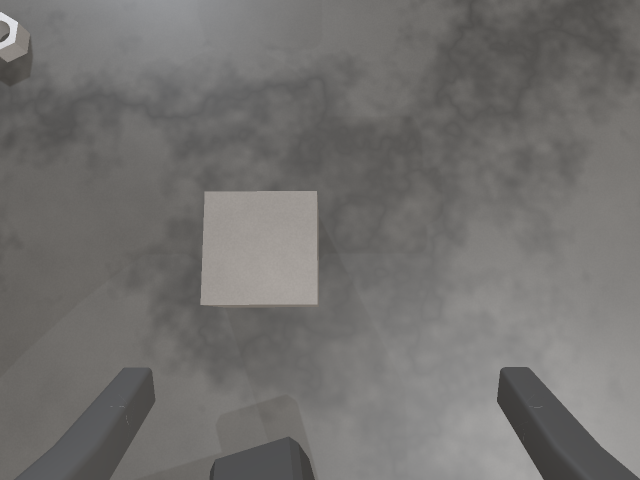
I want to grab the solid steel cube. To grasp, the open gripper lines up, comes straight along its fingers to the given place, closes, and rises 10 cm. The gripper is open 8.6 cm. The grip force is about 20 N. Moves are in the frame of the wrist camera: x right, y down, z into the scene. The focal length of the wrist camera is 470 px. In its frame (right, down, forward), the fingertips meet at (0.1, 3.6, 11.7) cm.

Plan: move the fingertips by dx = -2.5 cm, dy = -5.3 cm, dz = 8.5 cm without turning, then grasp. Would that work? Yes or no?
Yes

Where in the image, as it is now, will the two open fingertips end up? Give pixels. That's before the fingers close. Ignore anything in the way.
(165, 202) and (365, 201)
